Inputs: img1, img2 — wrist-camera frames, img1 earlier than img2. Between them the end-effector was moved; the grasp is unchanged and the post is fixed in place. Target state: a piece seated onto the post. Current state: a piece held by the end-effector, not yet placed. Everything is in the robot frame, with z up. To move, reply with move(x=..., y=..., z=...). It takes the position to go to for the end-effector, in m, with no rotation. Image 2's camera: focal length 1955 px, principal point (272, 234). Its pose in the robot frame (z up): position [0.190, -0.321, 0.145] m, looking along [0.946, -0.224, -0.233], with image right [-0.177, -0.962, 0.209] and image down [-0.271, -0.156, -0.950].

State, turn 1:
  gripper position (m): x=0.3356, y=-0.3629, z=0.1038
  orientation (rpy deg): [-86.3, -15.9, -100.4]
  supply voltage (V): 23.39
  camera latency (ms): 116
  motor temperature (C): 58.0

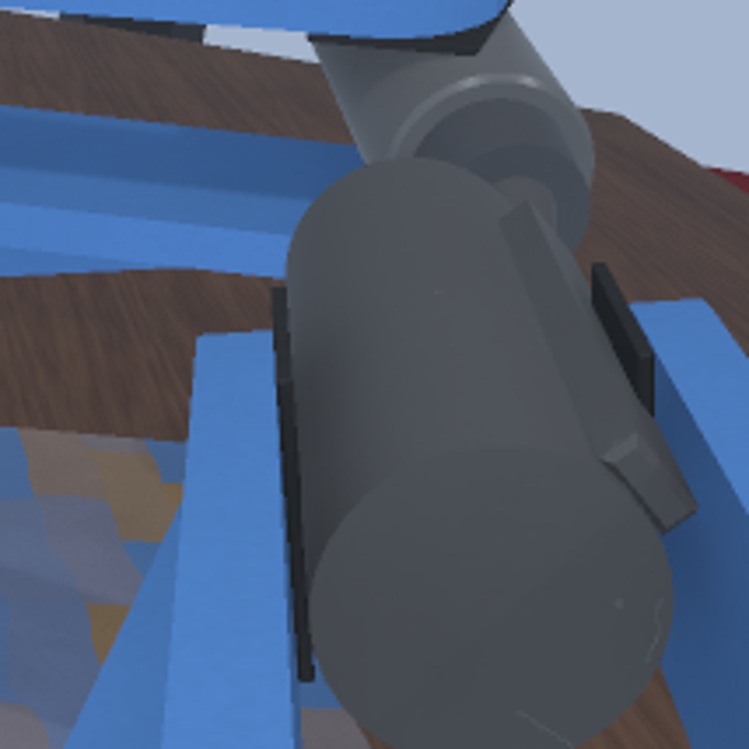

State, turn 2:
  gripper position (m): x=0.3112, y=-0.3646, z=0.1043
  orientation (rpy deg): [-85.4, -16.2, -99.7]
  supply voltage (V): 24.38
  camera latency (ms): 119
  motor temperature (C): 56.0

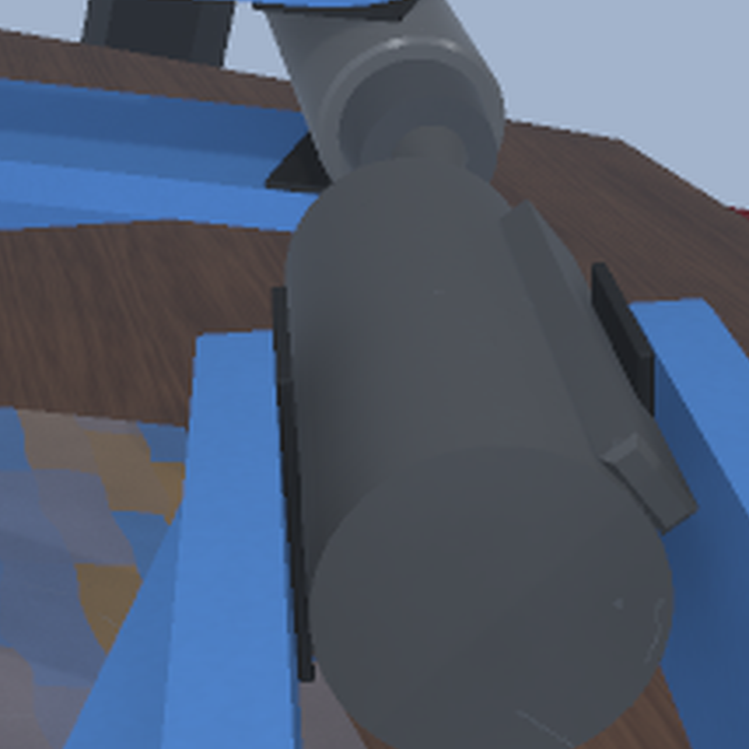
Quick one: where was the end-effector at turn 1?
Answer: x=0.3356, y=-0.3629, z=0.1038
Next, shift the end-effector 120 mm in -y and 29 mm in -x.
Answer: move(x=0.2822, y=-0.4846, z=0.1043)
